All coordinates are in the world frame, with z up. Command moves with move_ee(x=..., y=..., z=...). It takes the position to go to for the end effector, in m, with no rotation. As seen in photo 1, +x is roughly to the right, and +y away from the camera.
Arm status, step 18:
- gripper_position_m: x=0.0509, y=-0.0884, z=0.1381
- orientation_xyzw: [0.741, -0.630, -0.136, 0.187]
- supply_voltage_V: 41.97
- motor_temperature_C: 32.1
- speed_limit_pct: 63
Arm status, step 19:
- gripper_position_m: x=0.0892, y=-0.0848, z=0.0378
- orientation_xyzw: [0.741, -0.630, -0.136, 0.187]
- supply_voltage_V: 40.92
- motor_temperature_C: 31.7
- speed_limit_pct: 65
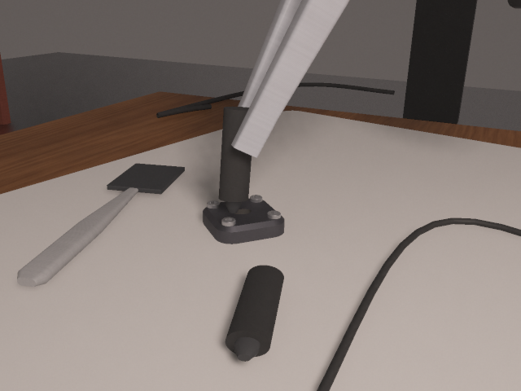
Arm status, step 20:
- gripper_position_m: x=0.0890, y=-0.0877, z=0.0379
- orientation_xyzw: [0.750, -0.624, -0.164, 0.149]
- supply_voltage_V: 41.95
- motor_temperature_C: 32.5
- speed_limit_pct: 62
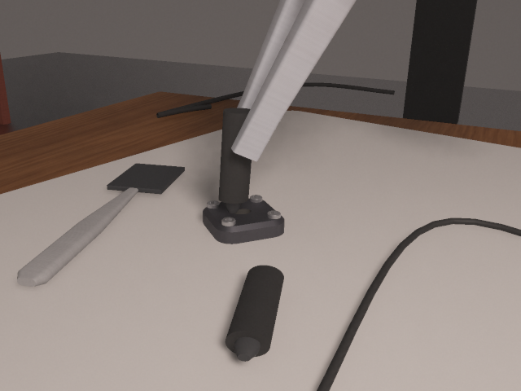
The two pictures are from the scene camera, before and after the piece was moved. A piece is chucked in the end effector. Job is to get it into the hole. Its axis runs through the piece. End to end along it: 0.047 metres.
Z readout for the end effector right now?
0.0379
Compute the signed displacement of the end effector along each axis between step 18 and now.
x=0.0381, y=0.0007, z=-0.1002
